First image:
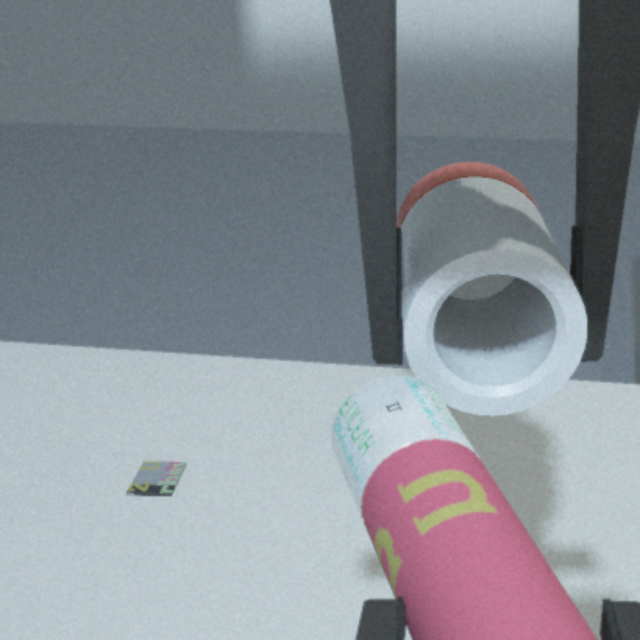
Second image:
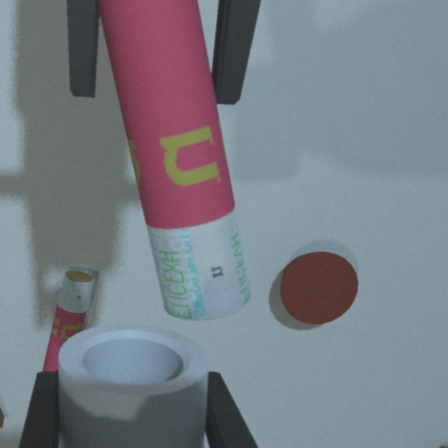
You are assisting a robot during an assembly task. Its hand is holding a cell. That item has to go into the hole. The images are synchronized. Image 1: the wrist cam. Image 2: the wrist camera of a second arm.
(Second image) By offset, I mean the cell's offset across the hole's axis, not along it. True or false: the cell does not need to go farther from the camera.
True

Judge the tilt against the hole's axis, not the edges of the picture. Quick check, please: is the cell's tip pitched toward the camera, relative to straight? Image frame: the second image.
No

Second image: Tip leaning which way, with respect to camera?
Away from the camera.
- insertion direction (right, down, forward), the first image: [-0.04, -0.38, 0.92]
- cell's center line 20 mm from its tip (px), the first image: [426, 498]

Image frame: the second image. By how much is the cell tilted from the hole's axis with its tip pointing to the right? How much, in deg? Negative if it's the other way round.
13
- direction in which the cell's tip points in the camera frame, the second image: [0.23, 0.95, 0.22]
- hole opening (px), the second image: [132, 355]
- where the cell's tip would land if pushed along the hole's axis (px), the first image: [388, 409]
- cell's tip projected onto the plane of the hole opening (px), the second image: [205, 326]
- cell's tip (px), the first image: [388, 427]
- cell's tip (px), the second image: [207, 301]
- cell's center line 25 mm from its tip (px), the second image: [184, 188]
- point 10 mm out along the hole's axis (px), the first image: [504, 364]
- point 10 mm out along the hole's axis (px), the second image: [133, 306]
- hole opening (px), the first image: [495, 335]
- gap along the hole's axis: 5.7 mm

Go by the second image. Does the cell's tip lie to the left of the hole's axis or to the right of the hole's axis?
right

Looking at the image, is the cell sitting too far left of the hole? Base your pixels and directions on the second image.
No
